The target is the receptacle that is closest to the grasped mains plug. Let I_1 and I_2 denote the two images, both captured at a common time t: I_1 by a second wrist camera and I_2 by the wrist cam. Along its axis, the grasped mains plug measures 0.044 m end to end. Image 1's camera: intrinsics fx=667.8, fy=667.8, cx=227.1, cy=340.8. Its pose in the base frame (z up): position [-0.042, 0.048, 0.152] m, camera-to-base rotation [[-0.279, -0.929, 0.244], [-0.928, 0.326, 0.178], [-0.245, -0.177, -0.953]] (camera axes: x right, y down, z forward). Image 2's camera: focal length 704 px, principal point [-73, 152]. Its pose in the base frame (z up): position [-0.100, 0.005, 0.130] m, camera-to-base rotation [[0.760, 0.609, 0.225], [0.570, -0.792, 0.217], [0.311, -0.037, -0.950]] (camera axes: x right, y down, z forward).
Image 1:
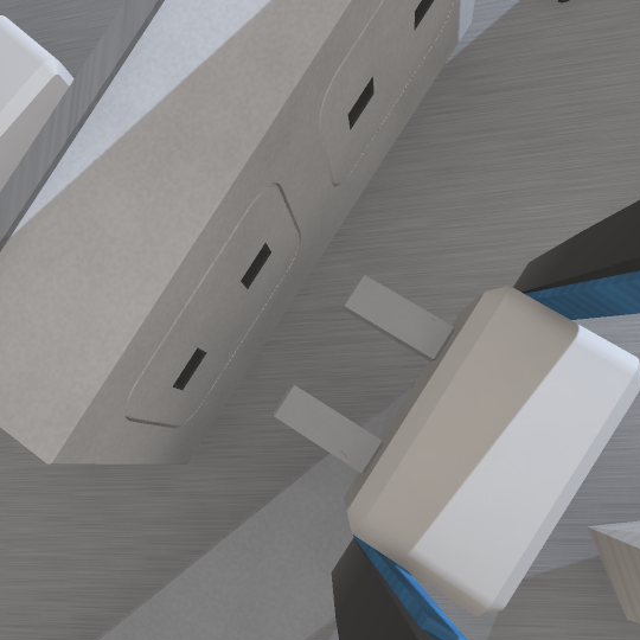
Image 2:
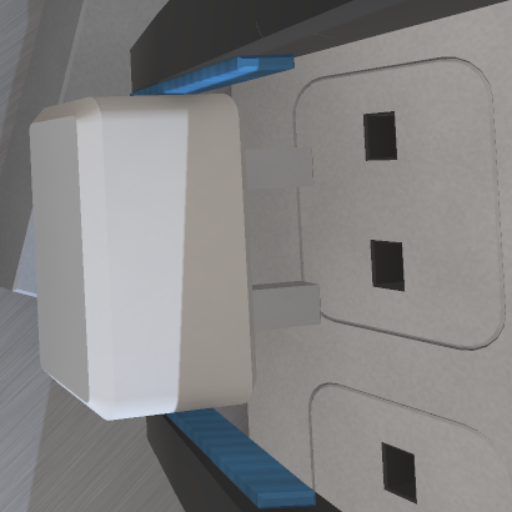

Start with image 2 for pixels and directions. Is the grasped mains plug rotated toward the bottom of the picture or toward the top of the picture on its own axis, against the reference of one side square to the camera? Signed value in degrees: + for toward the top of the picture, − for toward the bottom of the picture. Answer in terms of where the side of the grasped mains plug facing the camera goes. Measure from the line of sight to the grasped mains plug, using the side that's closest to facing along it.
-7.8
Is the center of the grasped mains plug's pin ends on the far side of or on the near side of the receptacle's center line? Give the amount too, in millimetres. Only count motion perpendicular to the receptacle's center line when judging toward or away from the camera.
near side, 0.1 mm
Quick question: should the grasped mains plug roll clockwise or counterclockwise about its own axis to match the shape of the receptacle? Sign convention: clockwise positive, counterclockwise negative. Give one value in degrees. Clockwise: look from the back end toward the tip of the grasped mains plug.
-0.4
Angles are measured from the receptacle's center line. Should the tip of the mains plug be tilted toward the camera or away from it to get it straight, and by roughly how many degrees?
Away from the camera, 6.8°
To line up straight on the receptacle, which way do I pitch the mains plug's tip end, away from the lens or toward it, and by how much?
Away from the lens, 6.8°
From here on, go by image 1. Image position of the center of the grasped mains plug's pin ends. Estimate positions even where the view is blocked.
[316, 345]
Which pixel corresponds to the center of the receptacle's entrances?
[223, 317]
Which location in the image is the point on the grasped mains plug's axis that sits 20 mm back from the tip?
[420, 408]
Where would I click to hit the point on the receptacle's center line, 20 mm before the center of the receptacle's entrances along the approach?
[317, 376]
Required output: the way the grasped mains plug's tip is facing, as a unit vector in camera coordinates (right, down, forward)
[-0.83, -0.53, 0.19]
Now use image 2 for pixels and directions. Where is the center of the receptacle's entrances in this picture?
[383, 200]
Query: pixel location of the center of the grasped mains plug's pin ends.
[309, 233]
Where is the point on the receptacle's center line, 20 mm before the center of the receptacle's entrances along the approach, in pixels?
[291, 206]
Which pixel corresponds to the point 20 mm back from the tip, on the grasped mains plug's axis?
[198, 241]
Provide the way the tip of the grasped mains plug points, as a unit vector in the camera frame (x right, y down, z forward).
[0.98, -0.04, 0.20]
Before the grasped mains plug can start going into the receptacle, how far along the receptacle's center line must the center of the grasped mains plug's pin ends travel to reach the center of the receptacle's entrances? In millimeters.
17.1 mm
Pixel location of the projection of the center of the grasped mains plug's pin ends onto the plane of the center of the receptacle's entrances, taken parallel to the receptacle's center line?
[388, 227]
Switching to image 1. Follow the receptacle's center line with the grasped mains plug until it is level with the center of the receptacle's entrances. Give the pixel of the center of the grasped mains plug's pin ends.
[236, 295]
